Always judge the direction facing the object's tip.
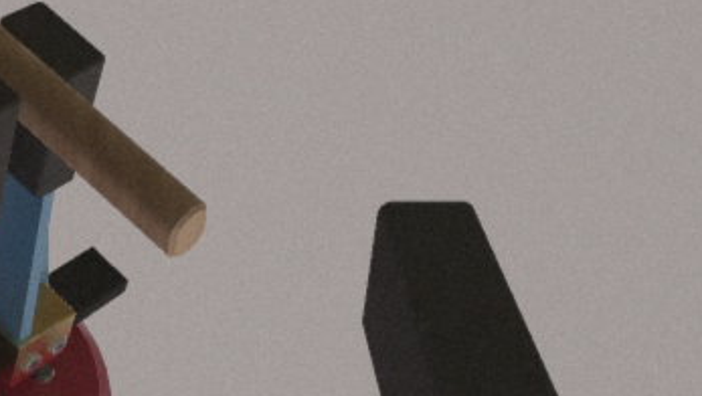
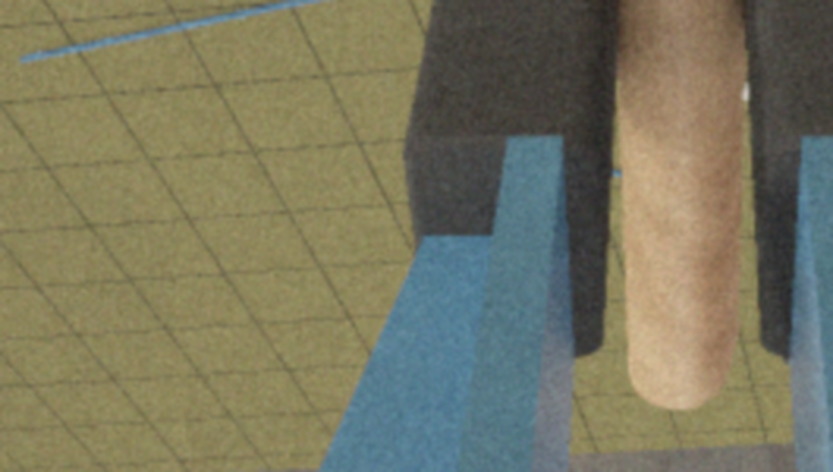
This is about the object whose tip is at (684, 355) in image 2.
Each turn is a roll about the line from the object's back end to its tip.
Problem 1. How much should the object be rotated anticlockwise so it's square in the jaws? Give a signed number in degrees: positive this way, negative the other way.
-14

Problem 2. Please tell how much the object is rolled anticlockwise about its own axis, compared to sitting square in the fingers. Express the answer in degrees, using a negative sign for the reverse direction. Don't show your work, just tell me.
14
